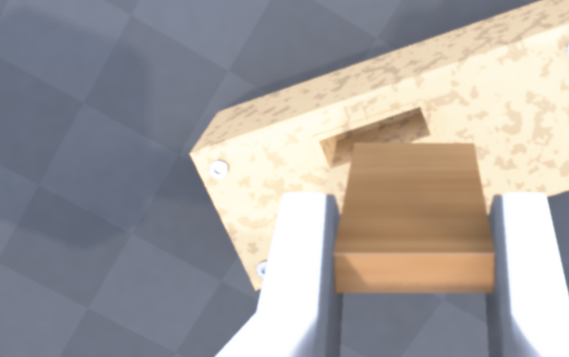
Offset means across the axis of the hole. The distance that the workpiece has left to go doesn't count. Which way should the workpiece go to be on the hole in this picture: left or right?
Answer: left
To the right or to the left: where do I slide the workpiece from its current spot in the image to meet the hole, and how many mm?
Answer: To the left, 8.9 mm
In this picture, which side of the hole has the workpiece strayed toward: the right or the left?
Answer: It has strayed toward the right.
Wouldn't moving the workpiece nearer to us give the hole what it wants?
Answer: No
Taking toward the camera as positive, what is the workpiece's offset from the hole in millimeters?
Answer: 4.7 mm
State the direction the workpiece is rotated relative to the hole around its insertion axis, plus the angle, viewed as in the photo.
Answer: clockwise, 20°
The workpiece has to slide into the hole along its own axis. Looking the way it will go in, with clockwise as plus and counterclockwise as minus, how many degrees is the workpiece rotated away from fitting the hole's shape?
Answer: +20°
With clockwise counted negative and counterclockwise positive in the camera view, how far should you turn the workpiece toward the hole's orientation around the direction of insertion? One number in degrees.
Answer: +20°
